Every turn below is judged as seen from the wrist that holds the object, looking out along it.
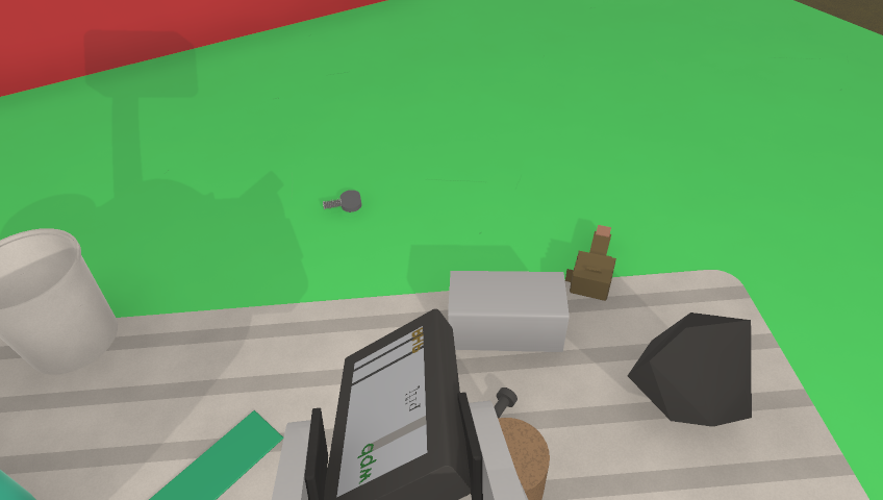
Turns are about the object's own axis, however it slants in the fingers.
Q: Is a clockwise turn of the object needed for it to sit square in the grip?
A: Yes
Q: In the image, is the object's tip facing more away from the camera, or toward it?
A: Away
